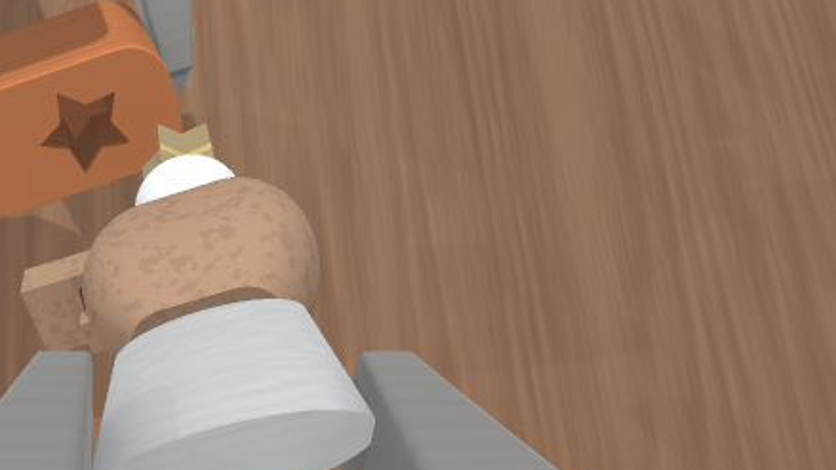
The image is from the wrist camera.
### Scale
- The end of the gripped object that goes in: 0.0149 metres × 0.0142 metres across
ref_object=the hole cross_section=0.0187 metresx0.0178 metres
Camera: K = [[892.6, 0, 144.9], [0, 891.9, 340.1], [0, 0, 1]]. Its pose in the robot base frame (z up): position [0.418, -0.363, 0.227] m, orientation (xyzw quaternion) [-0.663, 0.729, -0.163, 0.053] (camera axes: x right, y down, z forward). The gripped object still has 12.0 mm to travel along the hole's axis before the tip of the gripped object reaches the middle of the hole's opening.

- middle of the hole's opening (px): x=85, y=130
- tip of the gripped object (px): x=180, y=153
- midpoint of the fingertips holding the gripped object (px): x=220, y=409
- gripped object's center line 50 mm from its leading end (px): x=200, y=278
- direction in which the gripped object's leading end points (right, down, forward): [-0.02, -0.54, 0.84]
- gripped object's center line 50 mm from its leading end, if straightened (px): x=249, y=297
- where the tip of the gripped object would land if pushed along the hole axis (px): x=168, y=128
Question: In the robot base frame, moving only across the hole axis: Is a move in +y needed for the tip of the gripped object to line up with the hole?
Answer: yes
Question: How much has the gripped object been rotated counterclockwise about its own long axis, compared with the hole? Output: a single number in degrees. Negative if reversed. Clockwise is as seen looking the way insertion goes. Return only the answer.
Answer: 2
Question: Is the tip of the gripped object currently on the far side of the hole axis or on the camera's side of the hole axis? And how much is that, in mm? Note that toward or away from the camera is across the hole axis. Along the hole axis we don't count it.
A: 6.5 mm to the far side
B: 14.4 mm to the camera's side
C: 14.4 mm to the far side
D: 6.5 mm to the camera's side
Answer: A
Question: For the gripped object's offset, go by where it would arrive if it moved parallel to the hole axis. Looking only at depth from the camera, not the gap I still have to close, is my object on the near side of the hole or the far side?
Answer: It's on the far side.
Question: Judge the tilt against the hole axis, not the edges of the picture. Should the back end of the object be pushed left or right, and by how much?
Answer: Right, 7°
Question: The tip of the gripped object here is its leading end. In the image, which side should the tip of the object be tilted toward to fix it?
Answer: Left
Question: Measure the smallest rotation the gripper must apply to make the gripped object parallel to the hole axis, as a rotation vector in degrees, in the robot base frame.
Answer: [5, -4, 7]
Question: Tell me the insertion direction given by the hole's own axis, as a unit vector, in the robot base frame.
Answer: [0.82, 0.00, -0.58]
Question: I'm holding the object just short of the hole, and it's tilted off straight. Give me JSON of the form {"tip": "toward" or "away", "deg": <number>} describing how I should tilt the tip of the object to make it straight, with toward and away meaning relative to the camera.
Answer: {"tip": "toward", "deg": 7}
